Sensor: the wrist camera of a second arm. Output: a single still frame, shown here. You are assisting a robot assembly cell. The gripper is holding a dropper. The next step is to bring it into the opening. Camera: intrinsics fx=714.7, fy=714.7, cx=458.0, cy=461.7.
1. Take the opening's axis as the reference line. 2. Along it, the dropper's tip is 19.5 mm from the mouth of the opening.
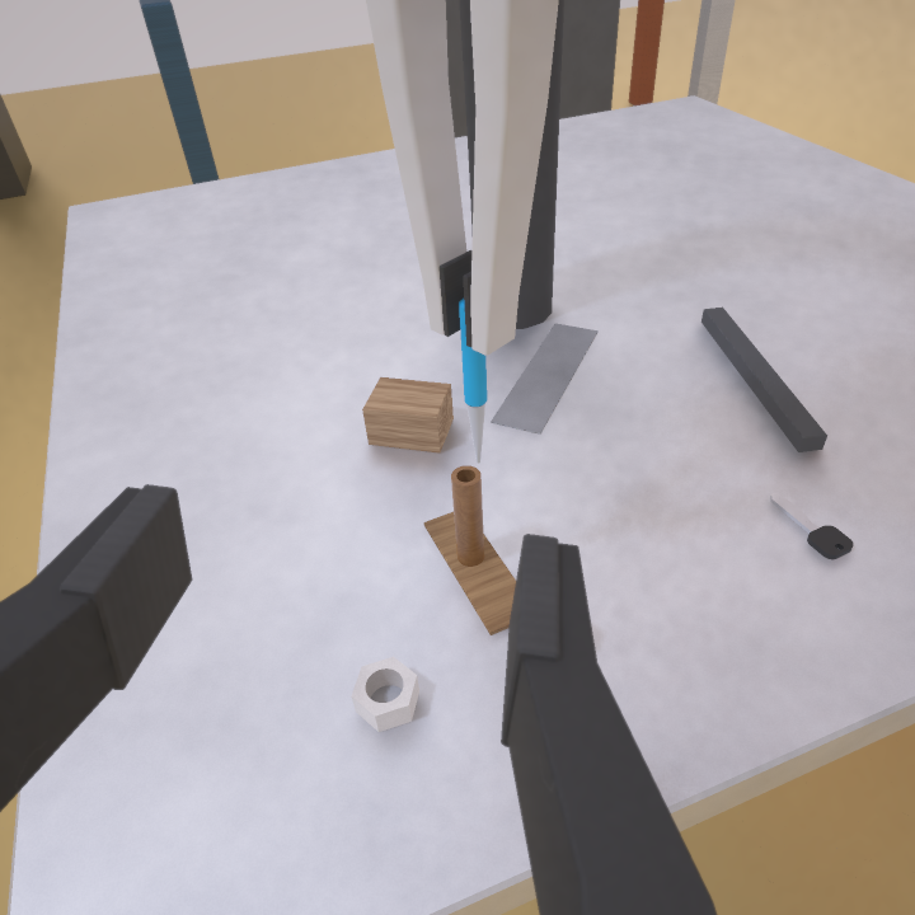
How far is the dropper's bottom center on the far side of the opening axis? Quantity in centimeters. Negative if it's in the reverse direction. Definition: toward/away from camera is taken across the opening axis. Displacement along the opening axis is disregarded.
-1.28
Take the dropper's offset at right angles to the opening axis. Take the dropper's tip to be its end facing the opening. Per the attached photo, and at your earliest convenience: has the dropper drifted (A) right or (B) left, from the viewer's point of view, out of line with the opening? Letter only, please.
A
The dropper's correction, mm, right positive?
-6.1 mm
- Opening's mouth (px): (466, 475)
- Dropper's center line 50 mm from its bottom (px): (474, 368)
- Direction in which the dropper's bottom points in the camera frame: [0.05, 0.75, 0.66]
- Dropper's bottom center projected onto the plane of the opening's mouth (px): (480, 493)
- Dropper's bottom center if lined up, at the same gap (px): (464, 444)
